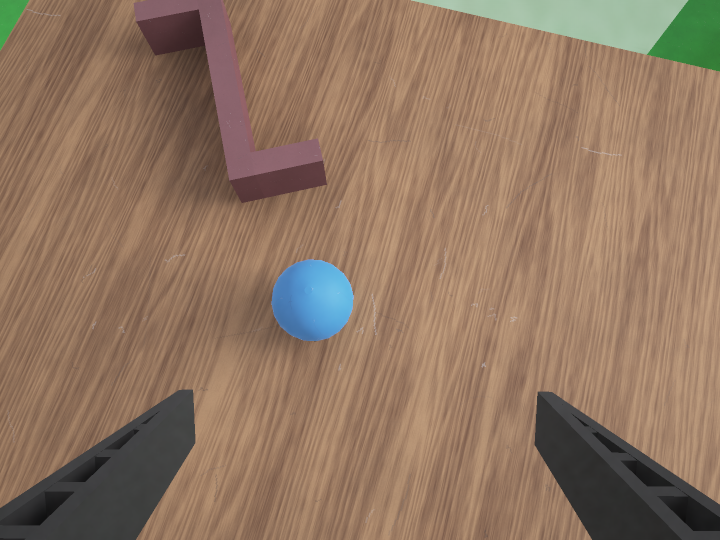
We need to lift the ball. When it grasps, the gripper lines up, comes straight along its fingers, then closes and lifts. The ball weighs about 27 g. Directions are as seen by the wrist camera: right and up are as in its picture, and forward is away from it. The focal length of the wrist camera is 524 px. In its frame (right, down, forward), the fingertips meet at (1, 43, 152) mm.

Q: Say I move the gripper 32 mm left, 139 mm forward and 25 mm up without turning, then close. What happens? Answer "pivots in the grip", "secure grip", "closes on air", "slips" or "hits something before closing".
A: secure grip
